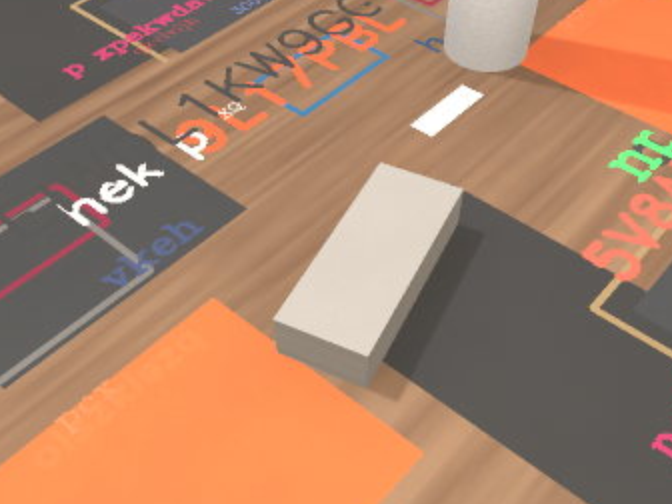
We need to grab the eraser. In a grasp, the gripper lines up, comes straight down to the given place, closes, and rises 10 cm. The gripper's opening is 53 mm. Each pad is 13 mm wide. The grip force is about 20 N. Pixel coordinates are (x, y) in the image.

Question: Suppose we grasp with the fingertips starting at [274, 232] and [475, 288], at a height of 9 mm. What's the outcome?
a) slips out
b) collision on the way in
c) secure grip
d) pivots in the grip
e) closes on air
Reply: c
